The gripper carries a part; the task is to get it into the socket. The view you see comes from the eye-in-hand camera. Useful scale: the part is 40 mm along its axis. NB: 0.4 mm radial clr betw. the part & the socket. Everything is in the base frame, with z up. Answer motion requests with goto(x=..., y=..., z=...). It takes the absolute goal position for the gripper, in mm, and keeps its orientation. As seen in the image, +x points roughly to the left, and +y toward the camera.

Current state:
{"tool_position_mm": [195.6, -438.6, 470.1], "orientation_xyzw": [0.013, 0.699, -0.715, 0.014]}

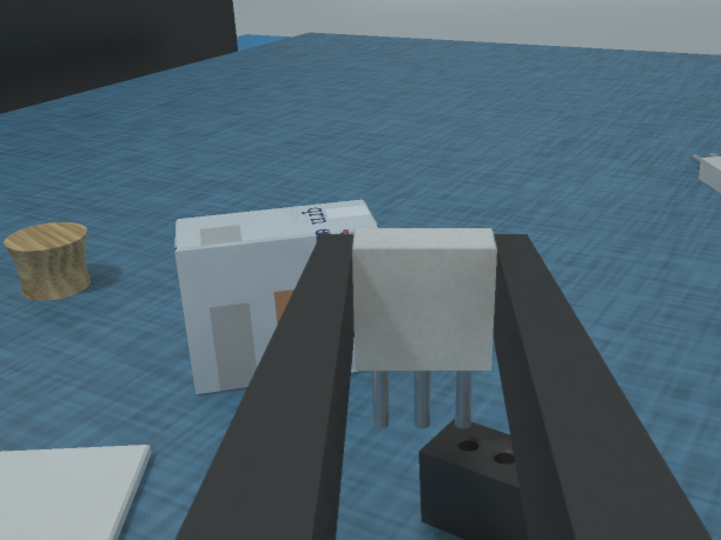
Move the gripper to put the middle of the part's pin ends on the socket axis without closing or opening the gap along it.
goto(x=180.0, y=-432.9, z=470.1)

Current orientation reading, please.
[0.013, 0.699, -0.715, 0.014]
